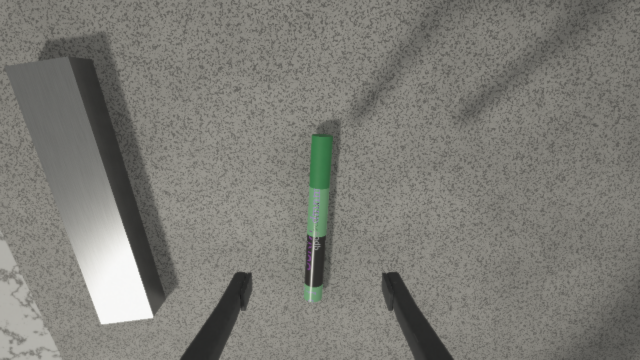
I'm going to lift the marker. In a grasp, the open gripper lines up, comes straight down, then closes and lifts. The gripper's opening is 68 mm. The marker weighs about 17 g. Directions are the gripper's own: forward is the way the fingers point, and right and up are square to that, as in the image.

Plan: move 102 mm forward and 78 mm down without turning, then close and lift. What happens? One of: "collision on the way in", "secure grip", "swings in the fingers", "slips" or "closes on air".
secure grip

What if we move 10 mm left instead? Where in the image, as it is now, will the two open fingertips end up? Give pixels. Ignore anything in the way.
(233, 280) and (362, 280)

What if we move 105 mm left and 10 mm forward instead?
(65, 270) and (189, 270)
